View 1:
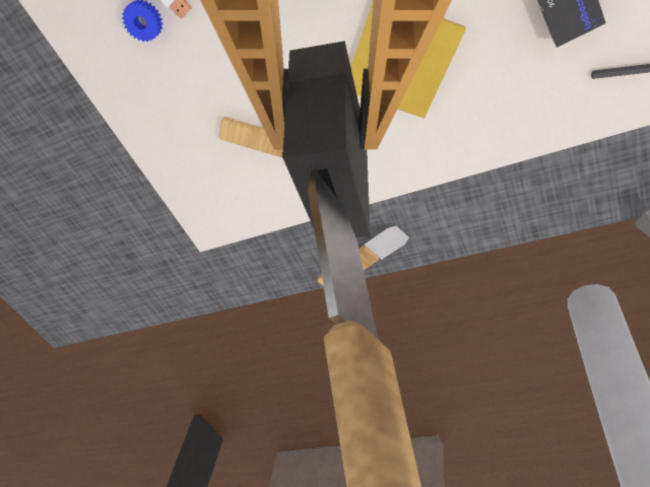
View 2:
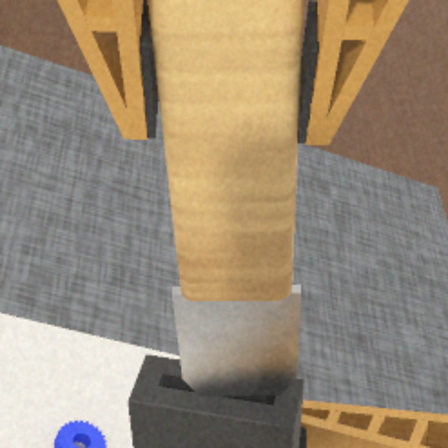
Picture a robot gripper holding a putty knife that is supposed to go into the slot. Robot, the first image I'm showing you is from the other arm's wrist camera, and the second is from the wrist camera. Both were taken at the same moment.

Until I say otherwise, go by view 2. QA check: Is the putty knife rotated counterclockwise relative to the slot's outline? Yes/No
Yes

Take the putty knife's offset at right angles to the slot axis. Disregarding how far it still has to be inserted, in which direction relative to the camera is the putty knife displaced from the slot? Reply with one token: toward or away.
toward

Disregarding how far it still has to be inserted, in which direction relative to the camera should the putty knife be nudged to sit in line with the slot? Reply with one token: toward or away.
away

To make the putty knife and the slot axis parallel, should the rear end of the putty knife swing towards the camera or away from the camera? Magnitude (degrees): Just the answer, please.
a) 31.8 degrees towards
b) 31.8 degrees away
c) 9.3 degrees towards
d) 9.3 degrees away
d
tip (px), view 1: (328, 190)
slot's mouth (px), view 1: (330, 202)
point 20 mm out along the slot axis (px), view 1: (330, 272)
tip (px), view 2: (240, 394)
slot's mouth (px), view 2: (217, 389)
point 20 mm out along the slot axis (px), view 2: (216, 327)
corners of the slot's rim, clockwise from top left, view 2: (162, 373), (276, 392), (273, 405), (157, 386)
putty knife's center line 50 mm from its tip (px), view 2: (235, 251)
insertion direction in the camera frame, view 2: [-0.01, 0.72, 0.69]
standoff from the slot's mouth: 0 mm
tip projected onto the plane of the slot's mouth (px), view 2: (240, 395)
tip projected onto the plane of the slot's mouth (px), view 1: (328, 189)
